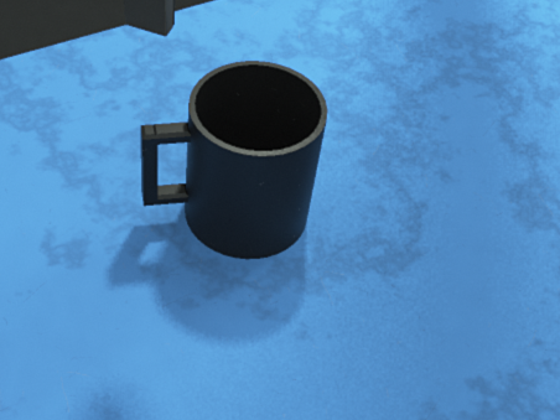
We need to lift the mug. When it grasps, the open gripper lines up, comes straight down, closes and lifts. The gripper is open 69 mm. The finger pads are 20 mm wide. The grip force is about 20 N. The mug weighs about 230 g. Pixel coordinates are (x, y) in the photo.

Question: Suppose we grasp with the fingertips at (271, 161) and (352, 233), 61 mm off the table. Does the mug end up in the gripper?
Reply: Yes
